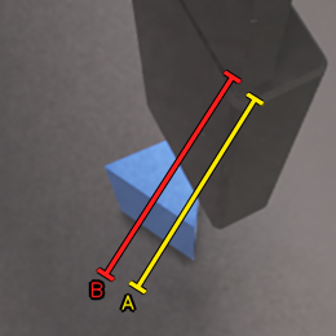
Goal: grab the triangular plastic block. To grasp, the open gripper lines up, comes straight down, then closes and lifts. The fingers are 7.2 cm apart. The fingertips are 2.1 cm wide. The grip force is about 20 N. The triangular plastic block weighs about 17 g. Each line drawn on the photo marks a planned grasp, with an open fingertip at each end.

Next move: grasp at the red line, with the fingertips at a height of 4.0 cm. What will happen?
It's held firmly, and lifts cleanly.
